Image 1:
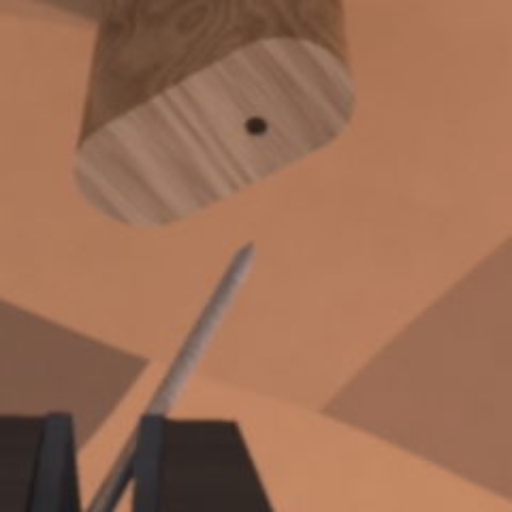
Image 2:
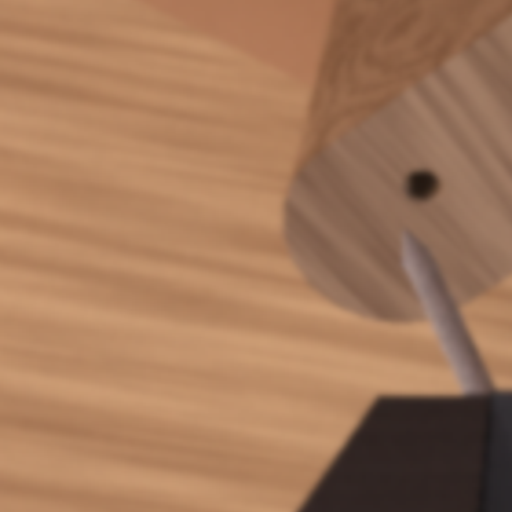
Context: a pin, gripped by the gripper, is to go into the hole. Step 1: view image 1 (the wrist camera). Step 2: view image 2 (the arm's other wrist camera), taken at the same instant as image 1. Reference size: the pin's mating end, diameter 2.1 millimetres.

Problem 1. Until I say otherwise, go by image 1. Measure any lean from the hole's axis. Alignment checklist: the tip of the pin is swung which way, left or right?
right
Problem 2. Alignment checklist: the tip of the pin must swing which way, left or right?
left
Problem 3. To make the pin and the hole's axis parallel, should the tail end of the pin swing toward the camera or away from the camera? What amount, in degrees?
away, 6°
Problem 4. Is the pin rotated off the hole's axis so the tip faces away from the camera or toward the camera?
away
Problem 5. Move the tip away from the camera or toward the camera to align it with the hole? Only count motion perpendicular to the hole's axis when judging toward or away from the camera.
toward
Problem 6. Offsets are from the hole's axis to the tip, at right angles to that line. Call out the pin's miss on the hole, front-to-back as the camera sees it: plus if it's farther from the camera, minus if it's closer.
+5.1 mm
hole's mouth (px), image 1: (255, 127)
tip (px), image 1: (253, 242)
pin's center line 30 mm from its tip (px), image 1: (148, 425)
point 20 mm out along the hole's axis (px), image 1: (257, 240)
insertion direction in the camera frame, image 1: [0.03, -0.64, 0.76]
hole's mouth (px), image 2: (423, 187)
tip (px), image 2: (405, 230)
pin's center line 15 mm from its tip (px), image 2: (464, 359)
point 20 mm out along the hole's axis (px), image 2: (401, 332)
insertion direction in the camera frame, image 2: [0.00, -0.68, 0.74]
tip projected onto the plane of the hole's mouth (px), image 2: (421, 128)
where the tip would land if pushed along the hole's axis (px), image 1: (251, 160)
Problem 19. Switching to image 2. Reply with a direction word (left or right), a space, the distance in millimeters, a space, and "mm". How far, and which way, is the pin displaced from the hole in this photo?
left 0.9 mm
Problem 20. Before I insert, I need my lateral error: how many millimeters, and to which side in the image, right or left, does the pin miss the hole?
0.9 mm, left
